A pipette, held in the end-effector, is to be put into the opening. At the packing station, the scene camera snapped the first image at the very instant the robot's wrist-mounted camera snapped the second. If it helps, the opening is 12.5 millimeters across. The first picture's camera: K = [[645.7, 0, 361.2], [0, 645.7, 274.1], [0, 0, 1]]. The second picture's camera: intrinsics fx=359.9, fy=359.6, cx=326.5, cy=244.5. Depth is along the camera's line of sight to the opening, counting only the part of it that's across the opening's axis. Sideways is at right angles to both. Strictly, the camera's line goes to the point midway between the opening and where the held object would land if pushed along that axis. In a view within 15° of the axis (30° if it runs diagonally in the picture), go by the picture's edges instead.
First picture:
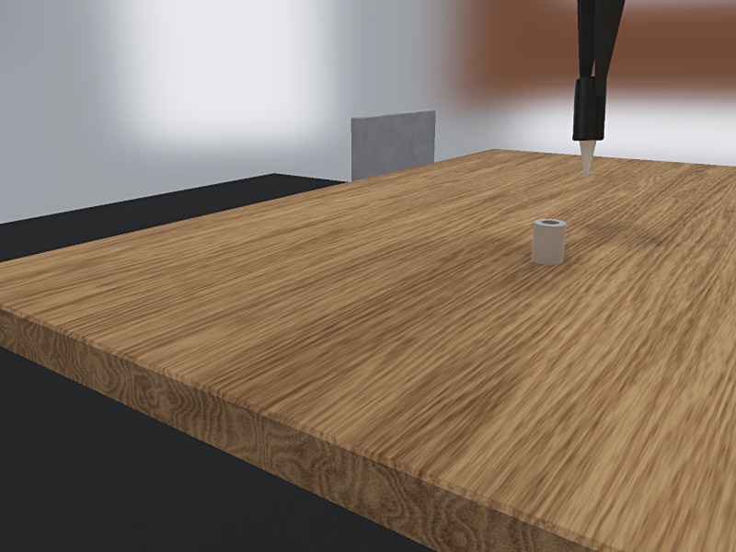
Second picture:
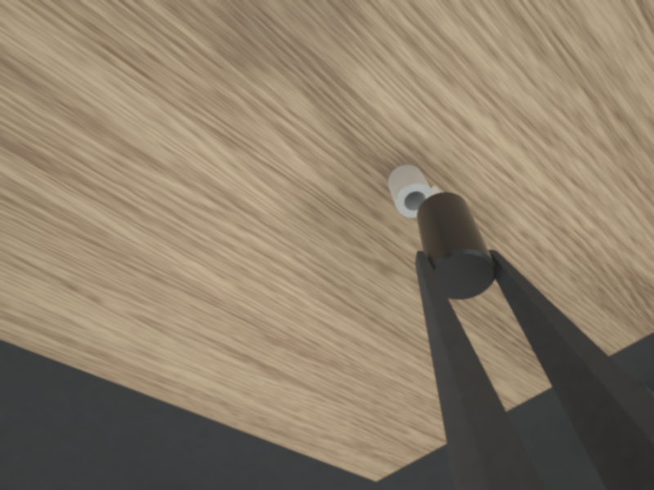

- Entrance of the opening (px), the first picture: (550, 222)
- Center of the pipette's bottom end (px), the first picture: (586, 176)
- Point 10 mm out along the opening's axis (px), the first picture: (551, 208)
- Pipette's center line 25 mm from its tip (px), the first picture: (588, 140)
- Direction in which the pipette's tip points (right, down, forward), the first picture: [0.01, 0.98, 0.18]
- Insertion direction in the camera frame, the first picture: [0.00, 0.95, 0.30]
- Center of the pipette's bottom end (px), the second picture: (434, 188)
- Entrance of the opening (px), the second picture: (414, 201)
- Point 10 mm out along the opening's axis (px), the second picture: (418, 209)
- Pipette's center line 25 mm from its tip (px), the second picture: (442, 214)
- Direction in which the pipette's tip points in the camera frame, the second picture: [0.11, -0.56, 0.82]
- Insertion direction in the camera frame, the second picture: [-0.02, -0.56, 0.83]
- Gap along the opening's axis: 31.6 mm
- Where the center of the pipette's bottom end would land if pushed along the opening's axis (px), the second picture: (418, 163)
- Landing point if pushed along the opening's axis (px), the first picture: (581, 221)
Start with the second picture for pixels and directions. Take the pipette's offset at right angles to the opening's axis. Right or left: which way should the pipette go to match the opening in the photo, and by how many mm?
Left, 11.4 mm
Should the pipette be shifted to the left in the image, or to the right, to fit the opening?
It should be shifted to the left.
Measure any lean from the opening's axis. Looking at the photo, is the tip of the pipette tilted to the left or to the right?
To the right.
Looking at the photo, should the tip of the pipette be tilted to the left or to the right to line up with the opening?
To the left.
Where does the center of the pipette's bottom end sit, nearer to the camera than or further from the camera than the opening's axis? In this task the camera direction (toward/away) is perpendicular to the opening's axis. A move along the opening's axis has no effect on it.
Nearer
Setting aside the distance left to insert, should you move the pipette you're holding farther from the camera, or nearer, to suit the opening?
Farther
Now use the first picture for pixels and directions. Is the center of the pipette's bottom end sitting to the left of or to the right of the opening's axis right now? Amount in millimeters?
Right, 20.9 mm
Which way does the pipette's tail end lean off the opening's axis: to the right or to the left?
Left
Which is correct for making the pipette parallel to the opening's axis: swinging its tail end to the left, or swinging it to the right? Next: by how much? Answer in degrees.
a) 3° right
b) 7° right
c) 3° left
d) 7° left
a
